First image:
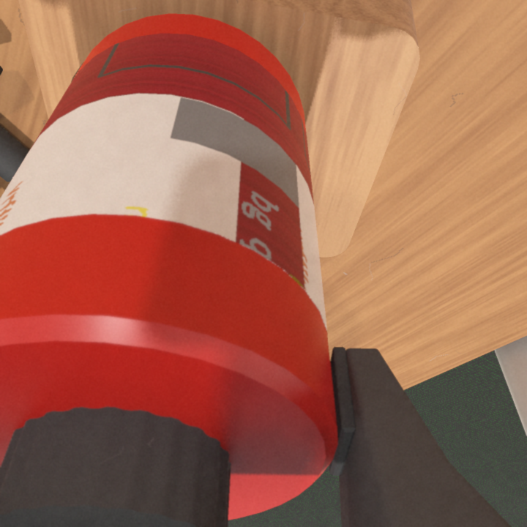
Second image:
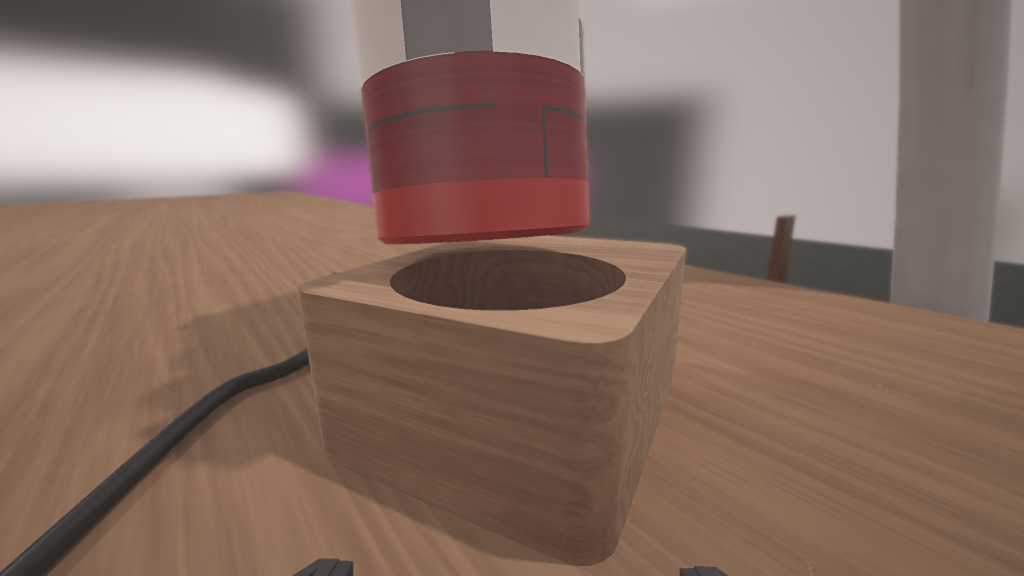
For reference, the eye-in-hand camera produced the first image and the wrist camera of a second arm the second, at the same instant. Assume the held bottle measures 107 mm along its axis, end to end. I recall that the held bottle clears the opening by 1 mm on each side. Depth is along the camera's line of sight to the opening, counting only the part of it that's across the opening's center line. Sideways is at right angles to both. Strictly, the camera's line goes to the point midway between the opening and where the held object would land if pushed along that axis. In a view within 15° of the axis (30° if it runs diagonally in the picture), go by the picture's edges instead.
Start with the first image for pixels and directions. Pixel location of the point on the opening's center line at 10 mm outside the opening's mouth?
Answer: (165, 162)
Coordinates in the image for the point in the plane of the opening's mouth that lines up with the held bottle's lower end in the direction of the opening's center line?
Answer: (197, 113)
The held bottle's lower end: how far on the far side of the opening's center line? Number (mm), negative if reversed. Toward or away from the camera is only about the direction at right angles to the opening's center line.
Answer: -13.5
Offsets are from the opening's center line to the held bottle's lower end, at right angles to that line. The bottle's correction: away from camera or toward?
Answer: Away from the camera.
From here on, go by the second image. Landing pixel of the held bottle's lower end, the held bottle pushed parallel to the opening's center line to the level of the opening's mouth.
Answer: (485, 263)
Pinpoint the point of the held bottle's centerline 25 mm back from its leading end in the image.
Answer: (479, 154)
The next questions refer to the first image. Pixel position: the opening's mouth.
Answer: (173, 142)
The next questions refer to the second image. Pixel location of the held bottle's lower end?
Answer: (484, 236)
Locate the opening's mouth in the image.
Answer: (507, 272)
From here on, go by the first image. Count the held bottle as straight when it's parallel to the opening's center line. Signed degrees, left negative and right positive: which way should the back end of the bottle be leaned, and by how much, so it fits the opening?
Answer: -3.8°
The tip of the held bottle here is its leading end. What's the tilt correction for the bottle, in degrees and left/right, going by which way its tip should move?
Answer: 3.8° right
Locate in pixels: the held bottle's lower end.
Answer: (191, 131)
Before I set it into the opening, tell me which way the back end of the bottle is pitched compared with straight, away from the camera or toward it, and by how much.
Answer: Toward the camera by 7.3°
